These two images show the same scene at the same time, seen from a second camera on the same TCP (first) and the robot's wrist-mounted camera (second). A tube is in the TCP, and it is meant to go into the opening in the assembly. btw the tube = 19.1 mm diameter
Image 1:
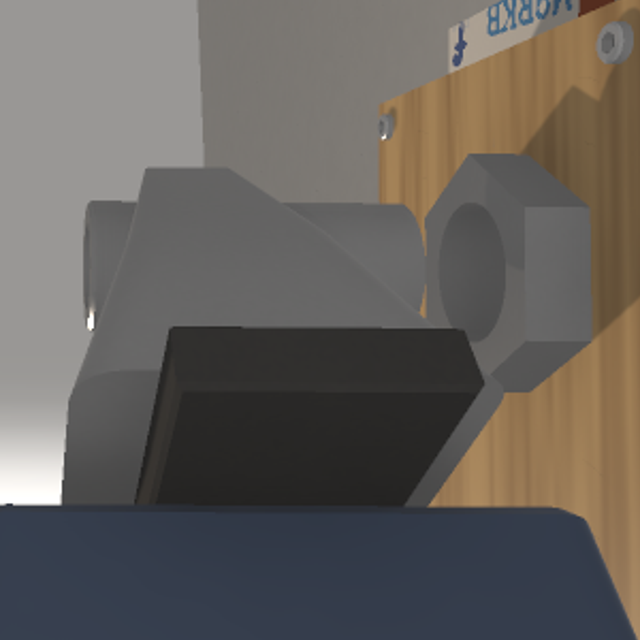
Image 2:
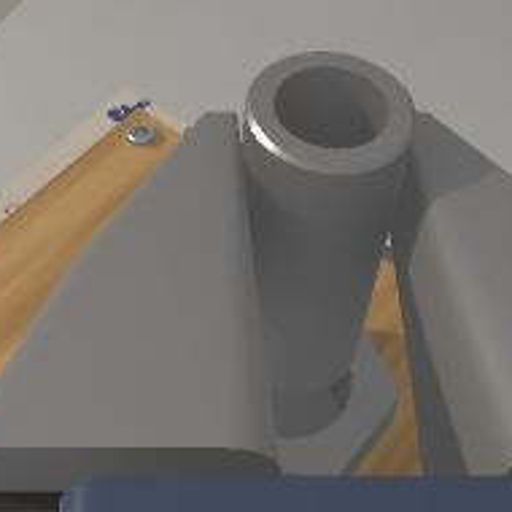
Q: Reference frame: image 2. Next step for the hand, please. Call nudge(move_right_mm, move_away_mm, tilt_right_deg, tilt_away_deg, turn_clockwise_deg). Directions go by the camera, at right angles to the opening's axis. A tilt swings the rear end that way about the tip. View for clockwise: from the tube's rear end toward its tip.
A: nudge(-0.1, -0.5, 0, 0, 0)
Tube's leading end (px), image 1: x=397, y=268
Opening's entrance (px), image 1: x=469, y=272
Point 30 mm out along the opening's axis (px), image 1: x=266, y=270
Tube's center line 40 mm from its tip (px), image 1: x=125, y=266
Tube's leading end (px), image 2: x=290, y=332
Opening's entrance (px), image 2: x=281, y=374
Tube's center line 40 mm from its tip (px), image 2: x=324, y=140
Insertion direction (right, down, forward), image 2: [0.00, 0.68, 0.73]
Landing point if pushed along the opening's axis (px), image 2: x=282, y=372
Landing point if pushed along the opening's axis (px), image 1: x=469, y=268
